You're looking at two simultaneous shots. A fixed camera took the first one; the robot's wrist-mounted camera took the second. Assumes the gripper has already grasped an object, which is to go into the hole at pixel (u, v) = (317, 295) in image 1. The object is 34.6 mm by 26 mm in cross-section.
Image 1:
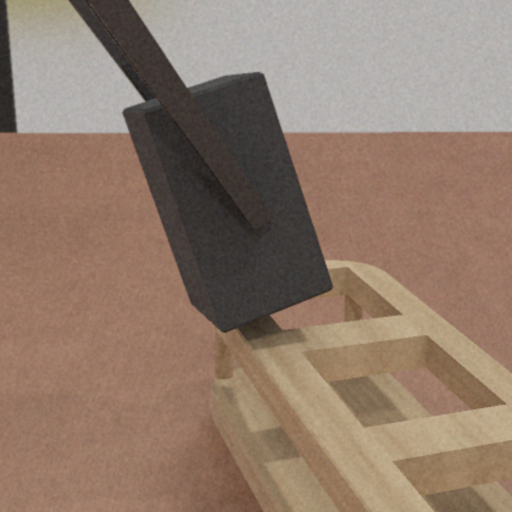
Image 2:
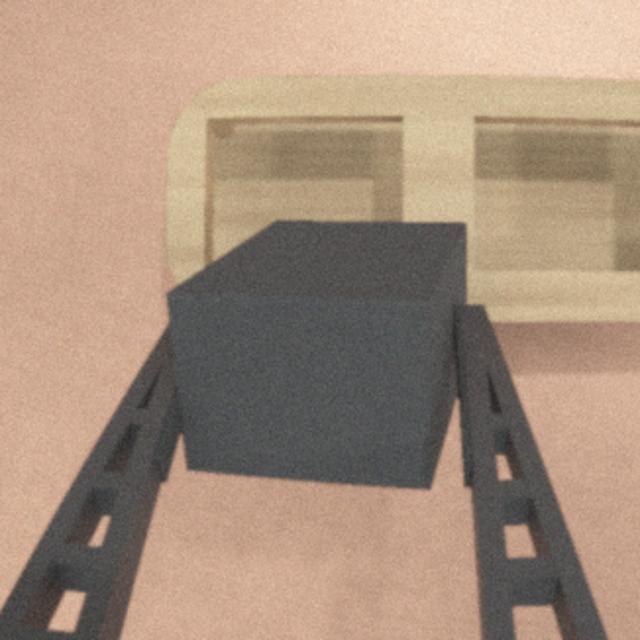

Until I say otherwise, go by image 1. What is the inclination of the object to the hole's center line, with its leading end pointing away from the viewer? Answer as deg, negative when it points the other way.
-5
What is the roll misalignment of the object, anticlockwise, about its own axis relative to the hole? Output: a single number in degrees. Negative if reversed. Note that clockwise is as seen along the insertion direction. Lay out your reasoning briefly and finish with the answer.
Across its leading end, its midline runs from (209, 318) to (308, 279)
Matched to the hole, that would run from (209, 318) to (308, 279)
So it's rolled about 0°
Answer: 0
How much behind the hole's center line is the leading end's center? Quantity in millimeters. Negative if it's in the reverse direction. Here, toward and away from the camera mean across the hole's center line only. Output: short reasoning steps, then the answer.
Leading end at (259, 298), hole at (317, 295)
Gap along the axis ≈ 6.1 mm
Pushed straight in, it lands at (260, 323)
Its miss has a component of 27.1 px toward the viewer
Scale that way ≈ 1.47 px/mm
Offset = 27.1 / 1.47 = 18.4 mm
Answer: -18.4
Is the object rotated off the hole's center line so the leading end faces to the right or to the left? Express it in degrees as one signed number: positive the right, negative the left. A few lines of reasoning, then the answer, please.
Leading end at (259, 298)
20 mm back along its center line: (231, 216)
If it were straight, that would be at (258, 214)
The difference has a component of 27.1 px to the left
At about 4.51 px/mm, that's 27.1 / 4.51 = 6.0 mm
Its tail end leans asin(6.0 / 20) = 17° that way, so its leading end points to the right
Answer: 17
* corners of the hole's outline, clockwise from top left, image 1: (239, 278), (347, 266), (403, 314), (282, 330)
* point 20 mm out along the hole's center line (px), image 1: (317, 217)
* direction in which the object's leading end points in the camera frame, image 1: [0.29, 0.93, 0.23]
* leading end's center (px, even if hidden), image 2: (372, 290)
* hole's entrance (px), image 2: (302, 192)
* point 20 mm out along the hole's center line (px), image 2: (288, 180)
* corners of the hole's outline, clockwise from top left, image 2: (206, 117), (403, 115), (402, 270), (203, 270)
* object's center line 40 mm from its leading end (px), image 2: (314, 369)
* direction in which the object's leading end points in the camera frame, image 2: [0.16, -0.27, 0.95]
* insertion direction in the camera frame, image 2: [0.00, -0.01, 1.00]
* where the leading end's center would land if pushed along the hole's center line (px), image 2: (373, 290)
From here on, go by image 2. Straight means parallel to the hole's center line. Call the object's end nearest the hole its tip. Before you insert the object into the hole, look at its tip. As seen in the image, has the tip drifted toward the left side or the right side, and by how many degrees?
The right side, 9 degrees
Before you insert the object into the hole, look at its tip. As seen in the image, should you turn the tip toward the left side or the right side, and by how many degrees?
The left side, 9 degrees
